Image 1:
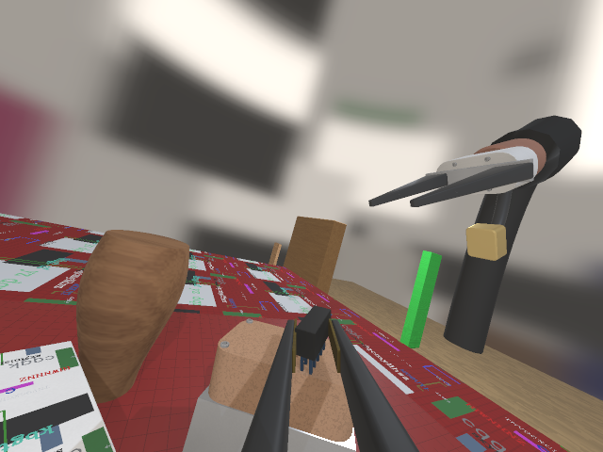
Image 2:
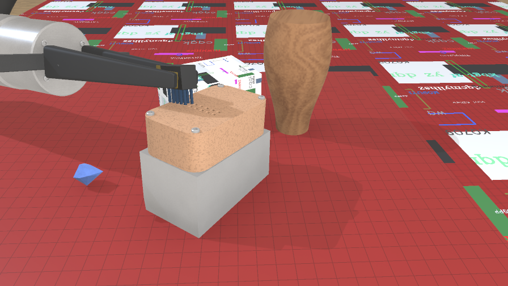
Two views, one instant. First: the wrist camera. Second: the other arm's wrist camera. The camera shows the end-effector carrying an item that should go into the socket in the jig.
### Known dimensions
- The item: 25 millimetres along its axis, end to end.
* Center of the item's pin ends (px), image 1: (313, 358)
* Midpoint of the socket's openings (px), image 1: (302, 348)
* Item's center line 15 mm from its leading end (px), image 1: (314, 334)
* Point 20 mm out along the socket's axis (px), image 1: (308, 317)
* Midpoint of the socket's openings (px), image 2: (204, 109)
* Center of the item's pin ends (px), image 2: (180, 103)
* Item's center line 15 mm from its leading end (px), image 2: (178, 80)
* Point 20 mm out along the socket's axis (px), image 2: (204, 80)
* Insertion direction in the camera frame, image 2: [-0.06, 0.88, 0.47]
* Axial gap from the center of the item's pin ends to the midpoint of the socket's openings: 3.0 mm
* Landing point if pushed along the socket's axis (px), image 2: (181, 107)
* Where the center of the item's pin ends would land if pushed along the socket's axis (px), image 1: (312, 364)
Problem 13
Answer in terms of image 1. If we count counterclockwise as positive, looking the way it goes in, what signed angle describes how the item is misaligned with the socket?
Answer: -15.8°
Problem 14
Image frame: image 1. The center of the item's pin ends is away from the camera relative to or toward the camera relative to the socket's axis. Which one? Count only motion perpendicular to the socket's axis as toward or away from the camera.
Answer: Toward
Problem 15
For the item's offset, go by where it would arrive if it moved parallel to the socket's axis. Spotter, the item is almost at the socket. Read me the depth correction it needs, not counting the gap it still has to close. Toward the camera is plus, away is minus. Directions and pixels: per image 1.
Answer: -14.3 mm
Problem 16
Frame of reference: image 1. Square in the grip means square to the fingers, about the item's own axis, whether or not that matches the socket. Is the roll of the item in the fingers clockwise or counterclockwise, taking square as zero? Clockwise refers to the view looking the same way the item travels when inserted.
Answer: Clockwise
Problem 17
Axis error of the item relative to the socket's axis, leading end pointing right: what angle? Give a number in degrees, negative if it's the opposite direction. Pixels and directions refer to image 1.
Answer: 8.2
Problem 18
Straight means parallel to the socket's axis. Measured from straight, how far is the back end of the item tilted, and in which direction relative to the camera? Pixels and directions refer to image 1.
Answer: 12.1°, toward the camera
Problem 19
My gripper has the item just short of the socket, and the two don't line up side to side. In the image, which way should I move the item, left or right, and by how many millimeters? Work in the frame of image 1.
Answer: Left, 7.6 mm
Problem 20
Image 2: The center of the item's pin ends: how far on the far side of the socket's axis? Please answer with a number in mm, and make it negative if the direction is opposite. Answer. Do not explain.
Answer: 3.6
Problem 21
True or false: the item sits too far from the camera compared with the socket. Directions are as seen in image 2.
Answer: True
